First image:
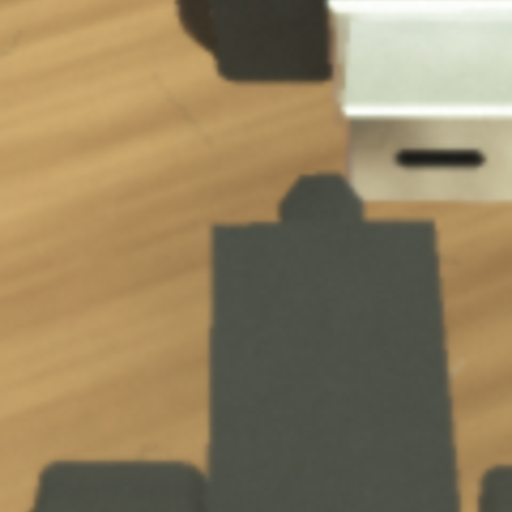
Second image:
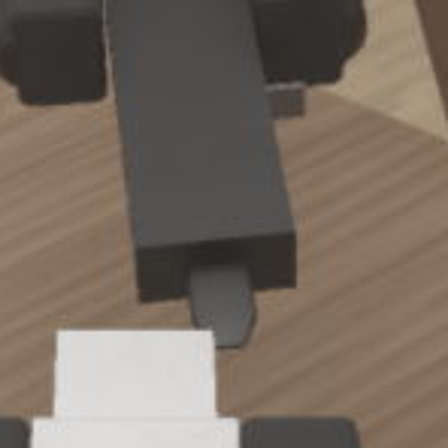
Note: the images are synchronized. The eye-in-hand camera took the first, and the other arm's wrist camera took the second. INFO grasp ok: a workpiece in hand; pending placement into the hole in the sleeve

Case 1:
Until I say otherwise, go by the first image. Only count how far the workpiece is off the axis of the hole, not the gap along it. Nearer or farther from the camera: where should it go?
nearer

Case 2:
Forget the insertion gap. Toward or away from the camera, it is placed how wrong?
Too far away from the camera

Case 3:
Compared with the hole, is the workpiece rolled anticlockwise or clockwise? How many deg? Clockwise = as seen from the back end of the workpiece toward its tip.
3° clockwise

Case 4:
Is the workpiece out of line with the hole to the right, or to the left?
left

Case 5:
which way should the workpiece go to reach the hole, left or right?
right

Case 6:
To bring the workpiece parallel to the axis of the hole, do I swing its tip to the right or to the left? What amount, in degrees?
5° right

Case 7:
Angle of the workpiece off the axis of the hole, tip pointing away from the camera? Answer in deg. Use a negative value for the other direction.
0

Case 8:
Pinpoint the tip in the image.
(320, 177)

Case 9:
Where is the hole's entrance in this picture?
(439, 158)

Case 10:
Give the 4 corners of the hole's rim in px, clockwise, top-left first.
(394, 150), (484, 150), (485, 167), (395, 167)

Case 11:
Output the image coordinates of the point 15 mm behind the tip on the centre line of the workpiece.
(326, 344)

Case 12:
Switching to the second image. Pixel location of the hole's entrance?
(135, 358)

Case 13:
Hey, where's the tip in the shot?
(229, 347)

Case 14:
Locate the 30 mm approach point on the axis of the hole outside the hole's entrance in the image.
(135, 96)

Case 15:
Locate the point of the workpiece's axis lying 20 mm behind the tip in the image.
(200, 167)

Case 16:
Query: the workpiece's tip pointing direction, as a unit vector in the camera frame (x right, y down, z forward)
[0.09, 0.55, -0.83]

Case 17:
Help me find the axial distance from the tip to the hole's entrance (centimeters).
0.1

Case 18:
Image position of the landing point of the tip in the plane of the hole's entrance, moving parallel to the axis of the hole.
(229, 361)

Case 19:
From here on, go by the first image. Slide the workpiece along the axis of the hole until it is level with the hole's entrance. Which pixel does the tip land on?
(322, 162)
